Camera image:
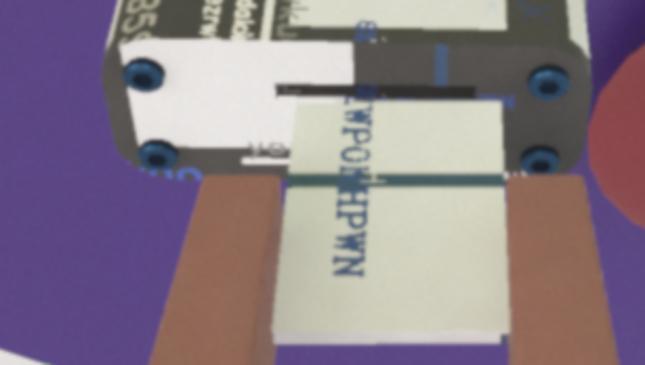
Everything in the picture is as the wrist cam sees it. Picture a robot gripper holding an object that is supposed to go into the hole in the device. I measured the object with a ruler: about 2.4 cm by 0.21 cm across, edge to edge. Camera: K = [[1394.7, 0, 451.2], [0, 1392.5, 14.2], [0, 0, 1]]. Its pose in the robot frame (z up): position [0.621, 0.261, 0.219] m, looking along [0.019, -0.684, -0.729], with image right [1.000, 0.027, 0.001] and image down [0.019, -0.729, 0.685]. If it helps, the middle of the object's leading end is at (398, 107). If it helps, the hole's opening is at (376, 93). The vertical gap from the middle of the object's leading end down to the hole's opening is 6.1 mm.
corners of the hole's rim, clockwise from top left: (276, 84), (475, 87), (475, 101), (277, 98)
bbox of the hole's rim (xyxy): [276, 84, 475, 101]
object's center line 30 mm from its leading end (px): (391, 322)
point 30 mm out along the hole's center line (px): (365, 295)
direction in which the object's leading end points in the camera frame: [0.00, -0.69, 0.73]
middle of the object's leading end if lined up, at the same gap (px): (374, 129)
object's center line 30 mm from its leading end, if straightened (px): (390, 321)
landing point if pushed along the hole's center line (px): (400, 70)
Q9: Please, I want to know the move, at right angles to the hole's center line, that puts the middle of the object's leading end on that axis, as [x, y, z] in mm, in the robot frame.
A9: [-2.9, -4.1, 0.0]
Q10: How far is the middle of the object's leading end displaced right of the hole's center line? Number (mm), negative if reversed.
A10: 2.8
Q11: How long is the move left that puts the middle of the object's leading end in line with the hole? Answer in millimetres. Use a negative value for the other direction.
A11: 2.8
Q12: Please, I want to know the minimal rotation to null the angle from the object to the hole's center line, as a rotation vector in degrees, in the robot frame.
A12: [0, 0, 0]
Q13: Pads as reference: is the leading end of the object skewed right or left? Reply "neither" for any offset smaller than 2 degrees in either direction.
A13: neither
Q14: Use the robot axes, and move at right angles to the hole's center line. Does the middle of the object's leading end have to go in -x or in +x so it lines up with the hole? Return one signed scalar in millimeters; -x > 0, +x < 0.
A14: 2.9
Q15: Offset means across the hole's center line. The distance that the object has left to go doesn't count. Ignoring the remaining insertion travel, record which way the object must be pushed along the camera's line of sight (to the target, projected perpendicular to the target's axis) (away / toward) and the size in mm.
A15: Away, 4.2 mm
